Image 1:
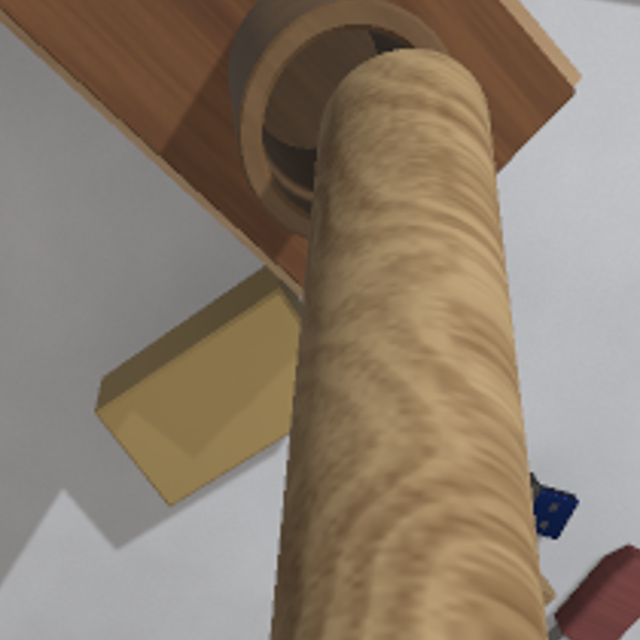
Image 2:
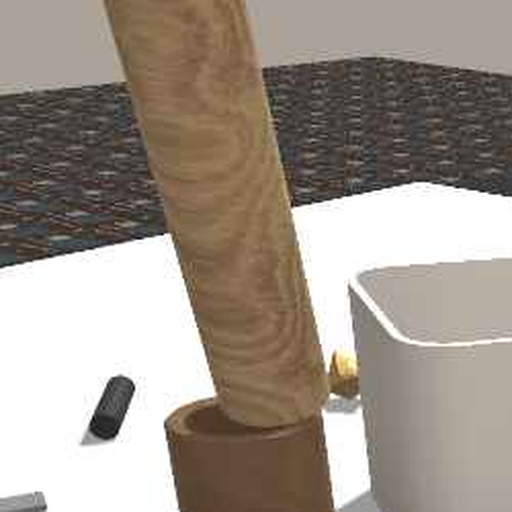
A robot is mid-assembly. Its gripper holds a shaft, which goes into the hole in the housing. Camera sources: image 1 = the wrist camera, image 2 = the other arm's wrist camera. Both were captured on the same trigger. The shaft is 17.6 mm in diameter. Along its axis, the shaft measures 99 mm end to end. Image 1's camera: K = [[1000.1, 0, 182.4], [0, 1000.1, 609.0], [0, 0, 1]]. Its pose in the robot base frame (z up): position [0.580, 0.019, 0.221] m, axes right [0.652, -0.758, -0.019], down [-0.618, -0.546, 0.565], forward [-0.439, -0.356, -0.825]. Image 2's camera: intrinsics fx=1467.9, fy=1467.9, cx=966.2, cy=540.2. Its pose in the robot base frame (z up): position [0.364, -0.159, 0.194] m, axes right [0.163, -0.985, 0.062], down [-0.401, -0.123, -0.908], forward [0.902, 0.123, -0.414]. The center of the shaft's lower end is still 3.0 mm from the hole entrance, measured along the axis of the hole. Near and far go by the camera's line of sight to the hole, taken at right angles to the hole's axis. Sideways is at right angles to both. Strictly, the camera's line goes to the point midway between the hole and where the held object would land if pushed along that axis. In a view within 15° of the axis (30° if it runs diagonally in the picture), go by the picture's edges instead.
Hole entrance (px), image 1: (349, 130)
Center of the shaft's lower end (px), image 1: (402, 136)
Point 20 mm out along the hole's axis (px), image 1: (375, 167)
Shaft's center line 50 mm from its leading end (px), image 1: (404, 467)
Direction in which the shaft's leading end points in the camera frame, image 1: [0.13, -0.79, 0.60]
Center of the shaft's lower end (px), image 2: (275, 394)
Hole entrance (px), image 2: (244, 414)
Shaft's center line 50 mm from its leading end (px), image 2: (207, 125)
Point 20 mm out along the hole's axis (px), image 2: (226, 299)
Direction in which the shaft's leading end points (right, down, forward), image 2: [-0.12, 0.72, 0.68]
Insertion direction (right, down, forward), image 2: [-0.06, 0.91, 0.41]
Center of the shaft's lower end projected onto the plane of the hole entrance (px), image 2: (277, 410)
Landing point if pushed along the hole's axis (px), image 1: (398, 131)
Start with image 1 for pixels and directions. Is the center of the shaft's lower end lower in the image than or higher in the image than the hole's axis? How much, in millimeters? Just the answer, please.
Lower, 0.1 mm
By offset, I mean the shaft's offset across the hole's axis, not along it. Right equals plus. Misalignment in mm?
5.2 mm
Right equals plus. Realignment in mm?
-5.2 mm
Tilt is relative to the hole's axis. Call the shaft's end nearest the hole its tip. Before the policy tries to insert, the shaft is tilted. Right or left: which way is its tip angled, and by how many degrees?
Right, 6 degrees
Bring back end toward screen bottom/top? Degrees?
Toward screen top, 18°
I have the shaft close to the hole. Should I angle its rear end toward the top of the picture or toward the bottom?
Top
